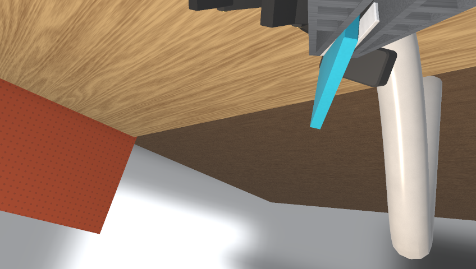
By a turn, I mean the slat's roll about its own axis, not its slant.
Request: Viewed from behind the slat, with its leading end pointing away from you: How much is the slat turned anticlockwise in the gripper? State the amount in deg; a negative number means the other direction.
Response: -15
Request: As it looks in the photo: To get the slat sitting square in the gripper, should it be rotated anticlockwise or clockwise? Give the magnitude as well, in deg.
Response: 15° anticlockwise
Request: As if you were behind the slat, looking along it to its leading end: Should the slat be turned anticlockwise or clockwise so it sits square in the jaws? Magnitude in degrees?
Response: 15° anticlockwise
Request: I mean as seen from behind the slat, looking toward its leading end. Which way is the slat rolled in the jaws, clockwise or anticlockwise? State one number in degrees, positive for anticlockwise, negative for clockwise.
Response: -15
